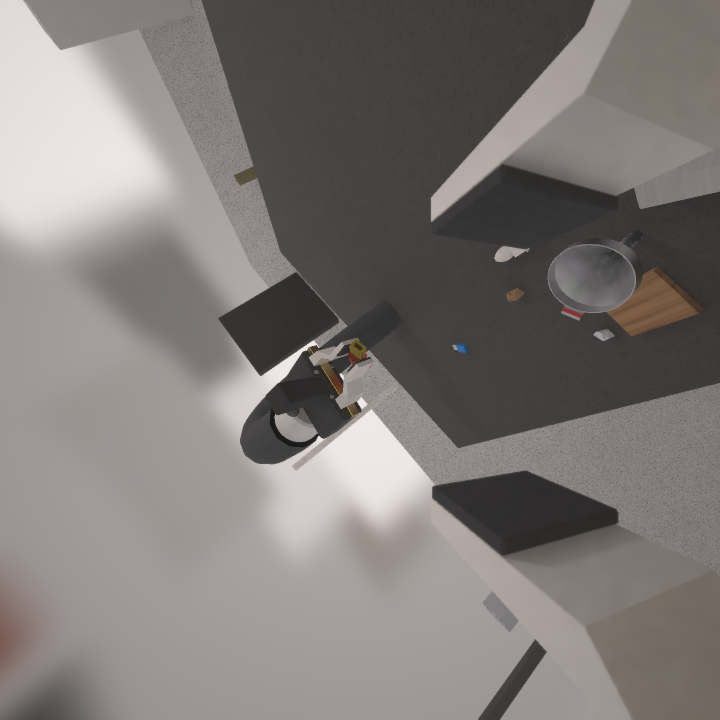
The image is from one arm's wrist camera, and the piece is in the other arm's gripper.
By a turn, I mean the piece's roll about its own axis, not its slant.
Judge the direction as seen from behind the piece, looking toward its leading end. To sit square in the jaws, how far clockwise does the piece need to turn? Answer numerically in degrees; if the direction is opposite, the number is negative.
-18
